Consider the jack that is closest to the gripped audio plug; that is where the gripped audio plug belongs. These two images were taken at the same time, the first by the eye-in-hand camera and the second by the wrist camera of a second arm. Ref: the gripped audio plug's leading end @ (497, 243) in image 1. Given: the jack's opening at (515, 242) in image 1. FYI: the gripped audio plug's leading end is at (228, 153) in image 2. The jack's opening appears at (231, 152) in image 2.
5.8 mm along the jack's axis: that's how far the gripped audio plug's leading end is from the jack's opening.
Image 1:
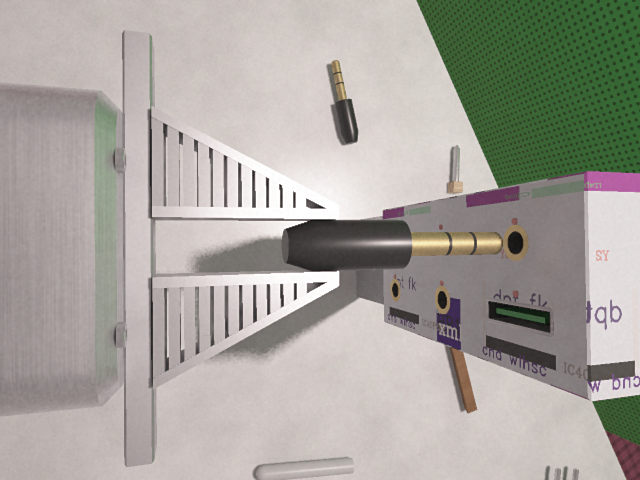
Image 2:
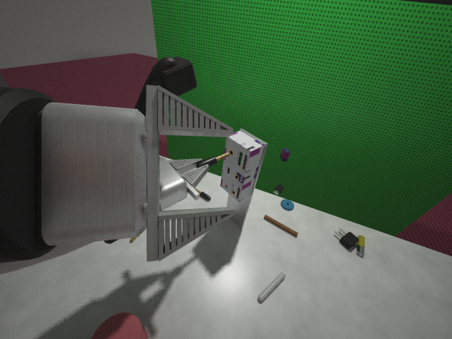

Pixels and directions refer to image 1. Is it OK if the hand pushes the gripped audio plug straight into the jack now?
Yes. It's lined up and straight, so push it straight in.
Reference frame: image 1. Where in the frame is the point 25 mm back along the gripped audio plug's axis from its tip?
(417, 244)
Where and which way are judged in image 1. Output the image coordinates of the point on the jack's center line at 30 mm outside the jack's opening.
(420, 243)
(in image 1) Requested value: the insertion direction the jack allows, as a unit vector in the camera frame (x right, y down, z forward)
[0.96, -0.01, 0.28]
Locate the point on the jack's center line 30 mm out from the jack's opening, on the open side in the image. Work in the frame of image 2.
(217, 158)
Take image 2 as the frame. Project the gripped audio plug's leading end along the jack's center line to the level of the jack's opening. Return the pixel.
(231, 152)
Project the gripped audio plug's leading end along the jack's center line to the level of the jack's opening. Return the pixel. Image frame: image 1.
(515, 242)
